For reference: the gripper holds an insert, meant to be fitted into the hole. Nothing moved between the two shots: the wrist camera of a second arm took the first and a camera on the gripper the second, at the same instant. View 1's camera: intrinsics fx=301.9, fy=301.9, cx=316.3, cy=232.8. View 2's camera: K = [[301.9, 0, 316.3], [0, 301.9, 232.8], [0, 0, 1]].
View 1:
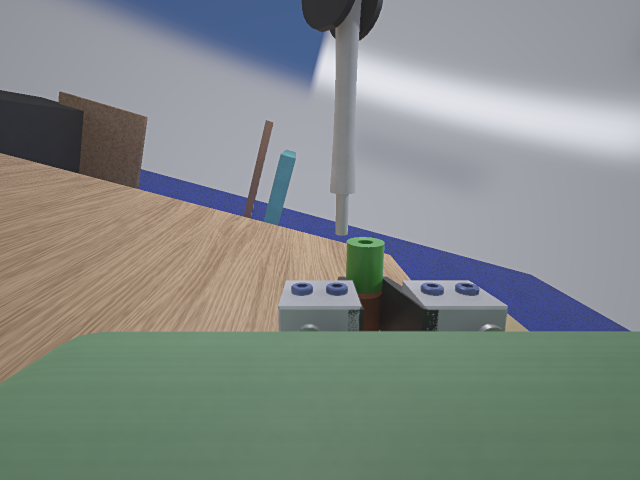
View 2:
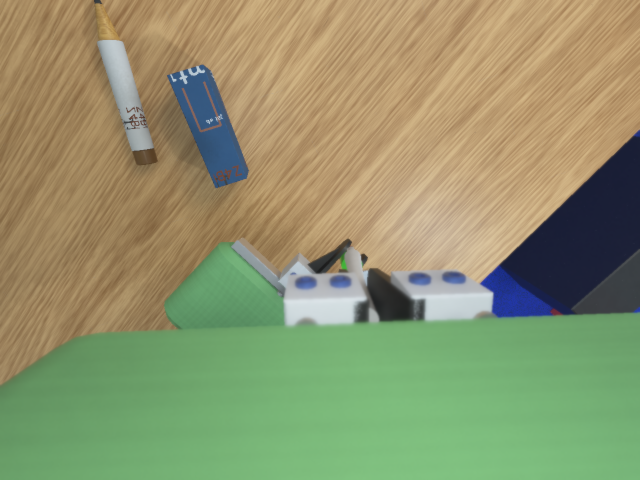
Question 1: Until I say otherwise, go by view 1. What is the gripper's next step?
Tilt the insert's tail end 3.6° away from the viewer, pivoting on its tip. Move the insert 0.8 cm to the right and 0.5 cm toward the viewer. Then push it straight in.
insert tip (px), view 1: (341, 233)
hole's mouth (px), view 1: (365, 241)
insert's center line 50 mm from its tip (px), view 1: (346, 68)
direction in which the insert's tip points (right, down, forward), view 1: [0.00, 0.95, 0.30]
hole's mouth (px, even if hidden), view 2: (352, 266)
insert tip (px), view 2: (351, 250)
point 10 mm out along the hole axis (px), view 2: (353, 271)
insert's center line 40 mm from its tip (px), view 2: (355, 274)
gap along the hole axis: 0.1 cm
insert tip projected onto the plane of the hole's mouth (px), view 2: (350, 249)
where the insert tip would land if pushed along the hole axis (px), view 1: (341, 236)
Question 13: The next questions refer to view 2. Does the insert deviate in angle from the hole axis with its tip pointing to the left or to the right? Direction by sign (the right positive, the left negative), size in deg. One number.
2.4
